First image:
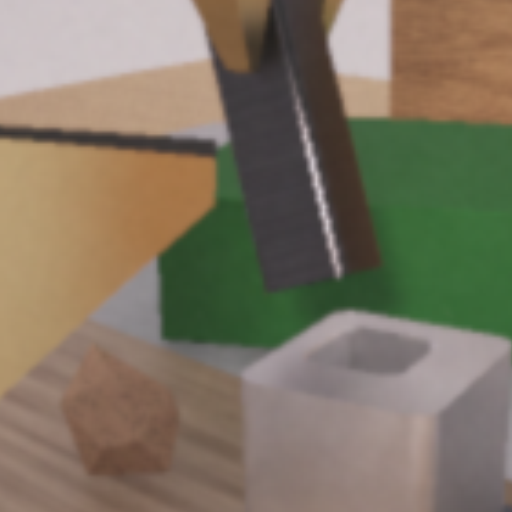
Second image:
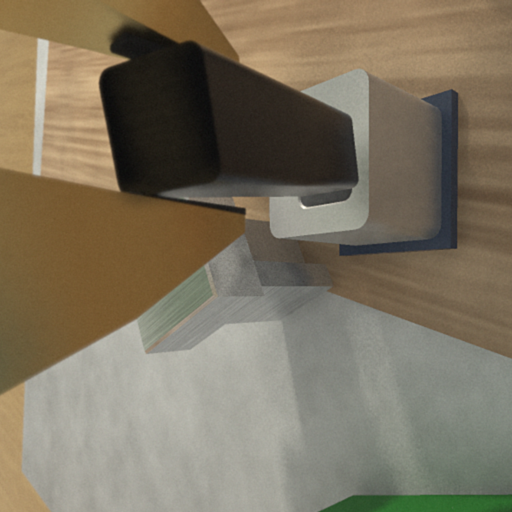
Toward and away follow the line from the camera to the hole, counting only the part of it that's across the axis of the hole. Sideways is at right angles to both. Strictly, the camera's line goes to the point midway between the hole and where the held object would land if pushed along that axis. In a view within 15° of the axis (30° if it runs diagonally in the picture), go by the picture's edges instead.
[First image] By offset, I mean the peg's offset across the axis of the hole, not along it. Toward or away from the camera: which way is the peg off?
Away from the camera
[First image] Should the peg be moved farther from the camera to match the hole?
No
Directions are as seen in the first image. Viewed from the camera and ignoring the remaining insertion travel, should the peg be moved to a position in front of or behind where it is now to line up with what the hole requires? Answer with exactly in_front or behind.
in_front
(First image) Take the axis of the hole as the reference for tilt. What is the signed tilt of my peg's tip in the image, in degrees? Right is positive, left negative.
14°
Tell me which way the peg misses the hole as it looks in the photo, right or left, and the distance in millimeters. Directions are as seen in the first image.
Left, 10 millimeters
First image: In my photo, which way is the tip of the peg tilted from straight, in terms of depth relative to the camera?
Toward the camera
